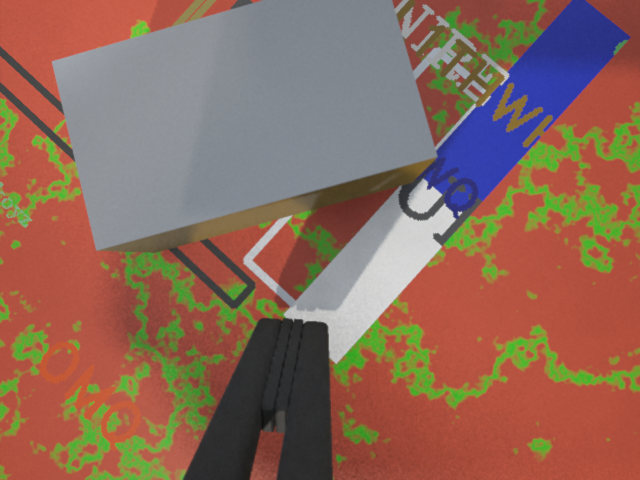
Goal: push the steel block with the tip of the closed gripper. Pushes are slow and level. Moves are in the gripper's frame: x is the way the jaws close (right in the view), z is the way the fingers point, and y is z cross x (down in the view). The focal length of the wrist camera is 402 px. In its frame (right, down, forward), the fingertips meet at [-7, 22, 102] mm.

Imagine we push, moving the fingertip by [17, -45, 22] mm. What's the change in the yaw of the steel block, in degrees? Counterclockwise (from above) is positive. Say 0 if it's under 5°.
25

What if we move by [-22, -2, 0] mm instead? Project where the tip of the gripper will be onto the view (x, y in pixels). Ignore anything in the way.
[208, 315]

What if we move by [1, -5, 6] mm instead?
[299, 299]
